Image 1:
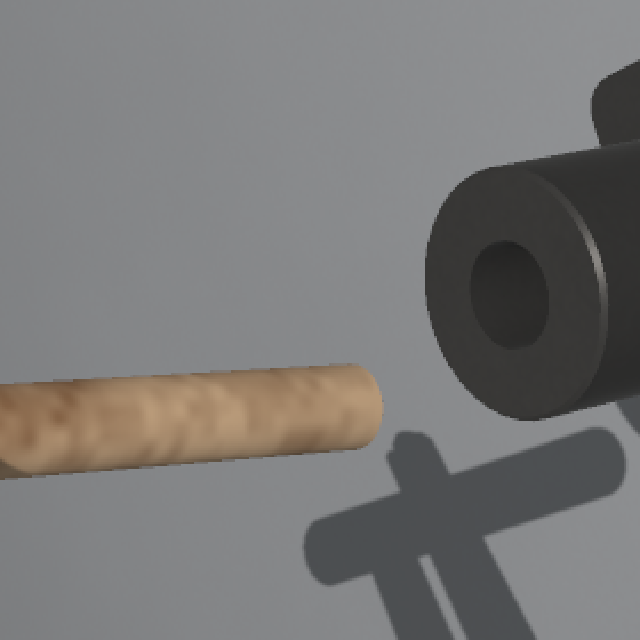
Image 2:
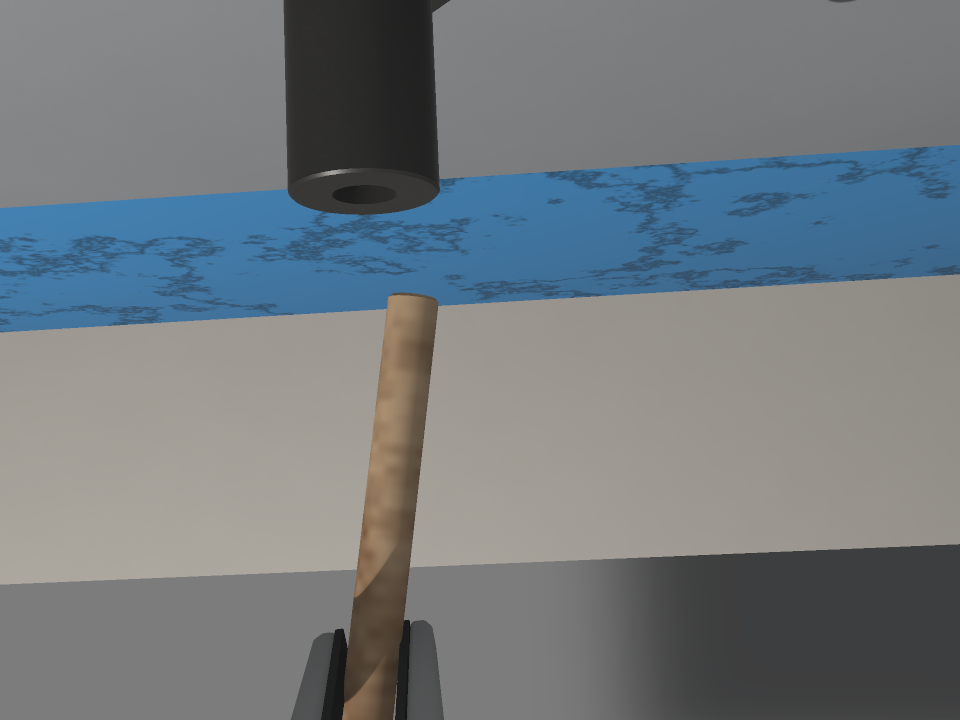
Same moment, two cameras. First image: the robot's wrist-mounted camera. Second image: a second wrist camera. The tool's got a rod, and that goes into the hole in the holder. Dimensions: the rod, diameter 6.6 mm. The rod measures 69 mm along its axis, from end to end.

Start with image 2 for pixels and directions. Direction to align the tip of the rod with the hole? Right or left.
Left

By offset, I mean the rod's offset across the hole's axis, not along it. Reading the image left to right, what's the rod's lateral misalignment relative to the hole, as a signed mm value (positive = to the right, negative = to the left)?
+6 mm

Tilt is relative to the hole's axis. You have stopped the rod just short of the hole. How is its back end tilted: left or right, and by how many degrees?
Left, 8°

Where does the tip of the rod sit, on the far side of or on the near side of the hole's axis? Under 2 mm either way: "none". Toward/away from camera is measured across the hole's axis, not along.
Near side

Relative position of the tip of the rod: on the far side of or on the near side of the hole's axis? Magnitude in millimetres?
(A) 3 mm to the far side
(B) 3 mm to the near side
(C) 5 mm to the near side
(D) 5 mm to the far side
B

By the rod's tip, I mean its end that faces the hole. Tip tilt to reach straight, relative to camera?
2° away from the camera.

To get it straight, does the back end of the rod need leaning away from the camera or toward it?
Toward the camera
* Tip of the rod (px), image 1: [356, 406]
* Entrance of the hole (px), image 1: [508, 295]
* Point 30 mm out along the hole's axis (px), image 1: [201, 362]
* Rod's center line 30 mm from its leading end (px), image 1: [41, 429]
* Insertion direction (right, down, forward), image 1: [0.86, -0.20, 0.46]
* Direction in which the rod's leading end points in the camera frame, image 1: [0.84, -0.07, 0.54]
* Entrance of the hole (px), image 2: [364, 194]
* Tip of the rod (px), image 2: [413, 296]
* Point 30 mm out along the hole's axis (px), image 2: [371, 417]
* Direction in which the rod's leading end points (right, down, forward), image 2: [0.10, -0.99, 0.11]
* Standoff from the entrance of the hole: 15 mm
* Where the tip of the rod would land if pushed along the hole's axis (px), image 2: [409, 188]
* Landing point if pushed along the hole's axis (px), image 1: [498, 372]

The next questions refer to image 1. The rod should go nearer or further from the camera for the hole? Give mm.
Nearer, 3 mm.

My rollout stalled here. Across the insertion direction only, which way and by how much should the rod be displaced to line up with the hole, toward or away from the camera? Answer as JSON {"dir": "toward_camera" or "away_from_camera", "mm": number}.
{"dir": "toward_camera", "mm": 3}

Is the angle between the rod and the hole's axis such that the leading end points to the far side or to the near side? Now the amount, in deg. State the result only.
Far side, 5°

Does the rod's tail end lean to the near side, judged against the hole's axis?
Yes
